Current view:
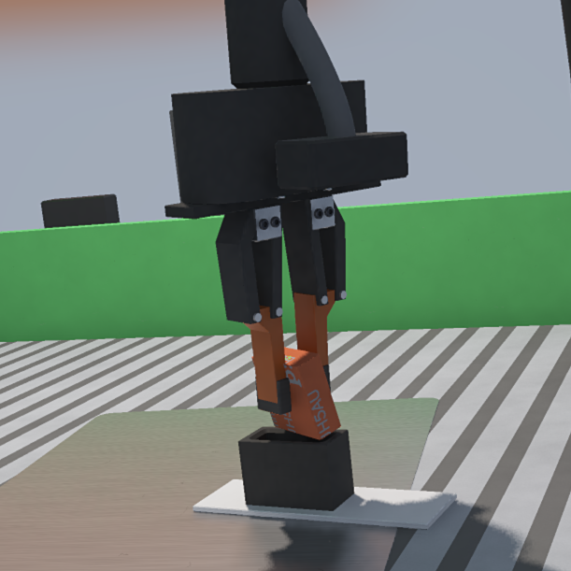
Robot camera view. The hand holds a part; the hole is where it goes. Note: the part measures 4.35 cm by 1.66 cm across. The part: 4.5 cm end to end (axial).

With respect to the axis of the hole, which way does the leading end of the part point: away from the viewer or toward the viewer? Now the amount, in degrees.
9° away
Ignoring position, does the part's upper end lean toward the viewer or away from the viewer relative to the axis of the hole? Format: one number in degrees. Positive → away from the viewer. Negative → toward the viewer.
-9
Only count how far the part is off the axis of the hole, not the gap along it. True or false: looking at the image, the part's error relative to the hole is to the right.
True
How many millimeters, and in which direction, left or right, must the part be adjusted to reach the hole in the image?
9 mm, left
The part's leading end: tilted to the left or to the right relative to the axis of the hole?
Right
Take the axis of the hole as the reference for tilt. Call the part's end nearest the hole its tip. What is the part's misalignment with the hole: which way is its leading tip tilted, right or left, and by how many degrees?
Right, 11 degrees
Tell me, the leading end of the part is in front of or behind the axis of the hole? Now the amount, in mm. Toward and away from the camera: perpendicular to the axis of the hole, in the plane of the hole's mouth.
1 mm in front
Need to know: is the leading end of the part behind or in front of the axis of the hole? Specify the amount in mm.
1 mm in front
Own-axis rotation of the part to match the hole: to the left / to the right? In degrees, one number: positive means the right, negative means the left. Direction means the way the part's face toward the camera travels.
26
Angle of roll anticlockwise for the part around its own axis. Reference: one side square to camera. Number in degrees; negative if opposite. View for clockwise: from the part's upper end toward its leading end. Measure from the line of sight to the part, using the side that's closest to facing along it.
32
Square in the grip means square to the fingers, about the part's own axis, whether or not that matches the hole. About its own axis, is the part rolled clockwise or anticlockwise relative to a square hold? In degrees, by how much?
6° clockwise
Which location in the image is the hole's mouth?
(293, 435)
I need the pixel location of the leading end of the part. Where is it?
(307, 426)
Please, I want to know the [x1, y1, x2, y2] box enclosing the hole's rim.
[251, 429, 335, 441]
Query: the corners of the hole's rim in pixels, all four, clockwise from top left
(251, 438), (266, 429), (335, 431), (321, 441)
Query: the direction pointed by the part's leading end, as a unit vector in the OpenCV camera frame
[0.28, 0.90, 0.34]
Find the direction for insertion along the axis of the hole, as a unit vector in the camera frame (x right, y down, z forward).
[0.10, 0.98, 0.19]
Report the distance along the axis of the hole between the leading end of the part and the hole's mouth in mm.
5 mm
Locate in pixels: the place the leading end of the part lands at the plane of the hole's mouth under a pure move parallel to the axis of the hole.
(308, 434)
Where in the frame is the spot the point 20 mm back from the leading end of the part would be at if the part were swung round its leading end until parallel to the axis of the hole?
(303, 392)
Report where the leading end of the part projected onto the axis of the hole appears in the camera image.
(292, 427)
